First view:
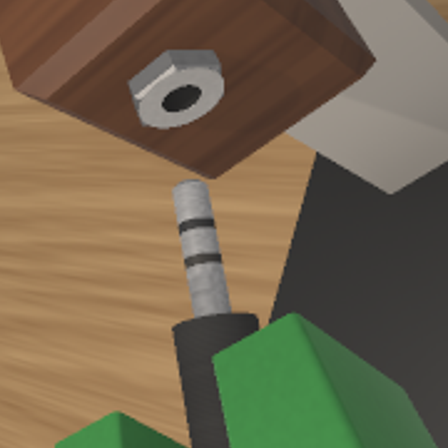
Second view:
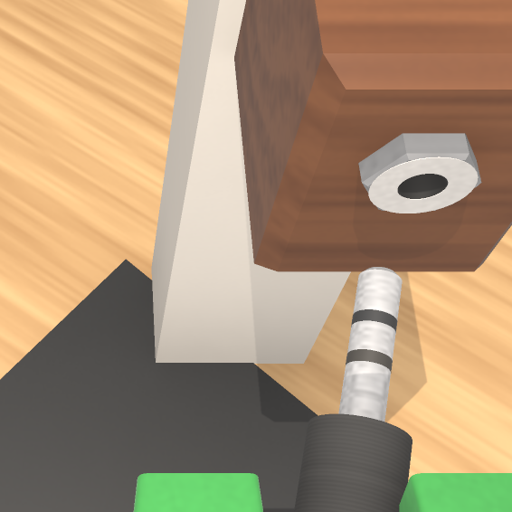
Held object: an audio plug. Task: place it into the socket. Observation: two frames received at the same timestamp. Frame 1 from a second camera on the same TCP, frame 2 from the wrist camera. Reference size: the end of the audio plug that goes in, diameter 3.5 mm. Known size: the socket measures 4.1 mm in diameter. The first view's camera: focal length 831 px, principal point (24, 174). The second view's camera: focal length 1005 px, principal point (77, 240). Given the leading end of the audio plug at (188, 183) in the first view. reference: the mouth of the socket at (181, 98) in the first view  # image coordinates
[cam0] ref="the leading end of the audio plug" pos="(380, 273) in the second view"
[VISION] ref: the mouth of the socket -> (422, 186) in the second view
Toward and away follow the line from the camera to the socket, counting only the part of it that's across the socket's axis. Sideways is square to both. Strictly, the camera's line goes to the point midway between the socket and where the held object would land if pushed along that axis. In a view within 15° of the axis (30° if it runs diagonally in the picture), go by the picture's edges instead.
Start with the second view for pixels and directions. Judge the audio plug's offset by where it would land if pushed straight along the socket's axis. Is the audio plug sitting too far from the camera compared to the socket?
Yes

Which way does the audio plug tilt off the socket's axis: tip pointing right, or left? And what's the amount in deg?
right, 14.5°

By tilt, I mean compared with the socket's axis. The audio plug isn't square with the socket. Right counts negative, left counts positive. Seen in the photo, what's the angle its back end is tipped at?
14.5°

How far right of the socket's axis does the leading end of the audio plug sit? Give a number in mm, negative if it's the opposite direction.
-5
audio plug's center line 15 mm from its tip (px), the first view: (216, 333)
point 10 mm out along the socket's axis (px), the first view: (218, 178)
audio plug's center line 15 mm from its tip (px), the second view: (357, 445)
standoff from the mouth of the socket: 7 mm
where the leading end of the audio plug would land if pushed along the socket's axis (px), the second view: (368, 200)
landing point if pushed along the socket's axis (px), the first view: (165, 128)

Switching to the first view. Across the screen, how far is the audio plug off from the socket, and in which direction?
3 mm to the left

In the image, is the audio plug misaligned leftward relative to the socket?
Yes
